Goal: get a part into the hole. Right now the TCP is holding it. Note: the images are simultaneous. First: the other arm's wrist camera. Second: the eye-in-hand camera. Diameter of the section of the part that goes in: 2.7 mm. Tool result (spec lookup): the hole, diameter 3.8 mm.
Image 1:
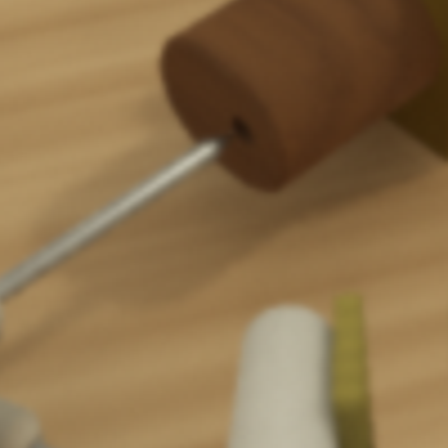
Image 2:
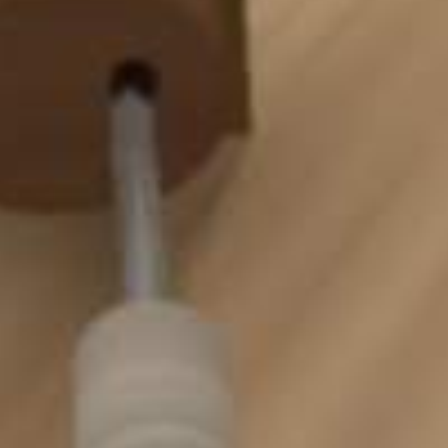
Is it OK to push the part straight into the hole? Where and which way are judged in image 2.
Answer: Yes. It's lined up and straight, so guide it straight in.
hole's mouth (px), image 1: [242, 131]
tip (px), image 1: [233, 134]
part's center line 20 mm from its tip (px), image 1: [99, 225]
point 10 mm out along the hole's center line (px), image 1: [177, 175]
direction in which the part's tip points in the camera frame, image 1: [0.73, -0.48, 0.49]
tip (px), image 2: [129, 90]
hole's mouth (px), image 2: [134, 82]
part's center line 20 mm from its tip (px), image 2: [139, 223]
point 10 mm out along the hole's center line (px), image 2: [139, 144]
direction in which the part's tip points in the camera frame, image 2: [0.01, -0.47, 0.88]
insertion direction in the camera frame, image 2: [0.01, -0.46, 0.89]
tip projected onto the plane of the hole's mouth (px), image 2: [128, 83]
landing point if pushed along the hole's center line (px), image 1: [240, 129]
